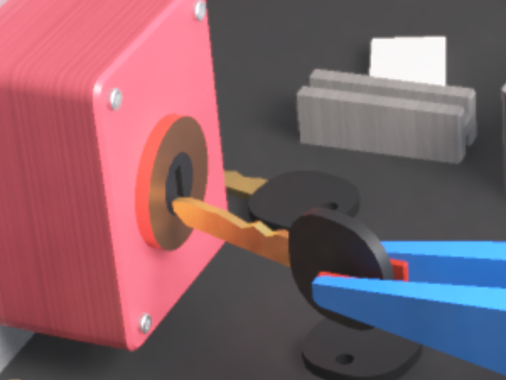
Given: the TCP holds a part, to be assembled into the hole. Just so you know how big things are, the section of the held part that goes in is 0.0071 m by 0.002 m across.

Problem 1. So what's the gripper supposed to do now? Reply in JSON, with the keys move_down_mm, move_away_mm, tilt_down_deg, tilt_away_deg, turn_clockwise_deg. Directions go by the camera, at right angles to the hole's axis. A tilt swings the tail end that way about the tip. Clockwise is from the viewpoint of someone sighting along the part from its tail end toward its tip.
{"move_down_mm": -4.1, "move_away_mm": 2.9, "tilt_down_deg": -9, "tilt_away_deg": 14, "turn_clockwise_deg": 1}
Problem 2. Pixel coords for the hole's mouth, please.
(179, 183)
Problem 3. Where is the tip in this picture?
(176, 203)
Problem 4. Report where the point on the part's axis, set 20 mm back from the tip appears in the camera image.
(250, 233)
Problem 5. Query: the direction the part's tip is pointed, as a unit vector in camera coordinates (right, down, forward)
[-0.79, -0.37, 0.48]
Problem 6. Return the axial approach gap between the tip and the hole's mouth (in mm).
1.4
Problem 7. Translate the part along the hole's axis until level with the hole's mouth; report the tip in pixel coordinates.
(170, 202)
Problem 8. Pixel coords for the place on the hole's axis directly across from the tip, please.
(185, 185)
